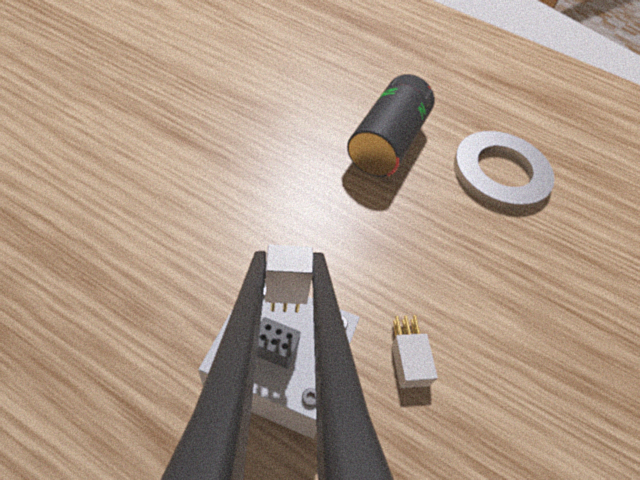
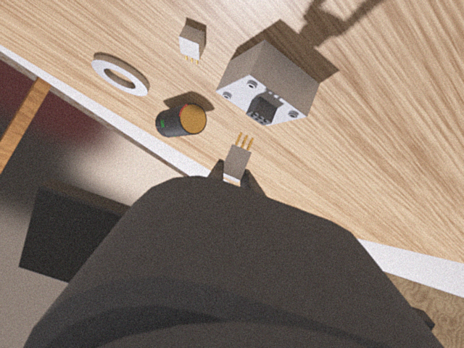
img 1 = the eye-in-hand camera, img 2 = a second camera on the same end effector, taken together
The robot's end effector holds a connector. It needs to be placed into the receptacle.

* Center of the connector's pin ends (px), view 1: [284, 304]
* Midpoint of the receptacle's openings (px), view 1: [276, 336]
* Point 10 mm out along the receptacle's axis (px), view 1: [277, 322]
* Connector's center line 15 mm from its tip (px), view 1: [287, 279]
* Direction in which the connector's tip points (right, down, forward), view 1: [-0.11, 0.57, 0.81]
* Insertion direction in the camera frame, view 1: [-0.11, 0.57, 0.81]
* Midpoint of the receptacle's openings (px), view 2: [258, 118]
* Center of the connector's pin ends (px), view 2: [246, 136]
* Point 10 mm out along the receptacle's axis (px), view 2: [251, 134]
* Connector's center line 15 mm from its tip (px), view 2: [236, 160]
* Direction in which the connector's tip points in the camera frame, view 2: [0.38, -0.90, 0.22]
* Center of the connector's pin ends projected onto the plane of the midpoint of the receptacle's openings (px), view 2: [253, 120]
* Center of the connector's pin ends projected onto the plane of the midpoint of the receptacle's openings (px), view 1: [283, 319]
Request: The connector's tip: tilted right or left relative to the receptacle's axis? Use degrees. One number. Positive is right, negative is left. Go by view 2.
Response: 0
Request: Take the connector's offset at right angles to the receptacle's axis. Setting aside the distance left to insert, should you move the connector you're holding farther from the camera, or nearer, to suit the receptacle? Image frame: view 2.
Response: Nearer
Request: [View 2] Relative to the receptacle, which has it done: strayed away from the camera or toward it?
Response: away
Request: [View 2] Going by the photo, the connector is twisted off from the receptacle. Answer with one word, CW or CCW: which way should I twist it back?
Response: CW
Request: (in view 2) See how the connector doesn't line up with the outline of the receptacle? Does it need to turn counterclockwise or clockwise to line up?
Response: clockwise
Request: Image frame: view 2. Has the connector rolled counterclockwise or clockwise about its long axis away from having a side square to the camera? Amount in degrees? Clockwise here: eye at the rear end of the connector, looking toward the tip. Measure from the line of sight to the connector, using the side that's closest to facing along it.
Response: Can't tell exactly from this view: somewhere between 27° clockwise and 4° counterclockwise. I'd look again from closer, or from another side.
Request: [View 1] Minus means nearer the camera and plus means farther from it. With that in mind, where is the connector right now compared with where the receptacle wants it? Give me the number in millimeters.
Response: +6 mm
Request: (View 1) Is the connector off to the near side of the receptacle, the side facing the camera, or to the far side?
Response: far
